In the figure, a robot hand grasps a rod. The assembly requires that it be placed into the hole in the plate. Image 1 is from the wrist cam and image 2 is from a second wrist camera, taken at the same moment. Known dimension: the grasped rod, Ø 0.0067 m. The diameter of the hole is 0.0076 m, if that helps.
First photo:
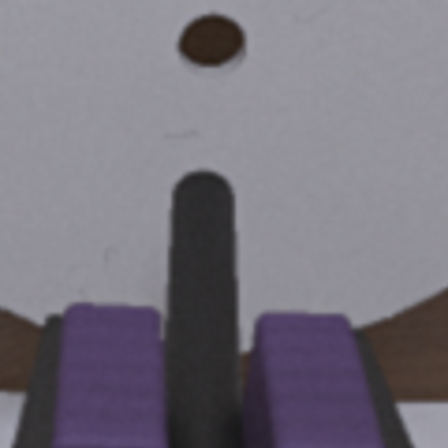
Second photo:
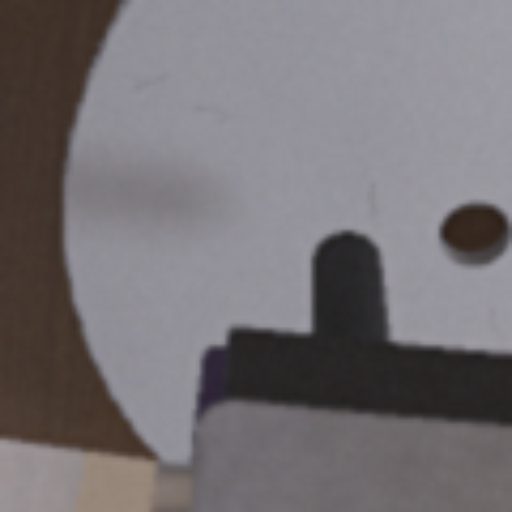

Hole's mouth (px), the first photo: (212, 46)
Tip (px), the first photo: (203, 197)
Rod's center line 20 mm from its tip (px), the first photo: (202, 307)
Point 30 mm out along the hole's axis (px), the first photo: (239, 184)
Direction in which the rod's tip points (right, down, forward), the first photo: [0.07, -0.44, 0.89]
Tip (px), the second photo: (346, 263)
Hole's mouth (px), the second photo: (475, 235)
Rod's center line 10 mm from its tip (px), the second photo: (349, 315)
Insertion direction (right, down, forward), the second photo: [0.04, -0.43, 0.90]
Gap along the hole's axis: 9.3 mm
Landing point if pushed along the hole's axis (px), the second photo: (345, 214)
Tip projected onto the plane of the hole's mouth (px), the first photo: (197, 155)
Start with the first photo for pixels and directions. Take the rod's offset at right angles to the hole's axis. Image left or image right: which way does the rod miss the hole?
Image left
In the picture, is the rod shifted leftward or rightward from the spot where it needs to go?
It's shifted leftward.
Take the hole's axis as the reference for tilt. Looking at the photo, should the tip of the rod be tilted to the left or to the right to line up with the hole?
To the left.
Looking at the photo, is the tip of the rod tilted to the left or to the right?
To the right.
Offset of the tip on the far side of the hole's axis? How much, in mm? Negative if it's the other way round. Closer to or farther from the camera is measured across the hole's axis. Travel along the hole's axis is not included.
13.0
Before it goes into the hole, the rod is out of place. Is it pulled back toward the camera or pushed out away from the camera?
Pushed out
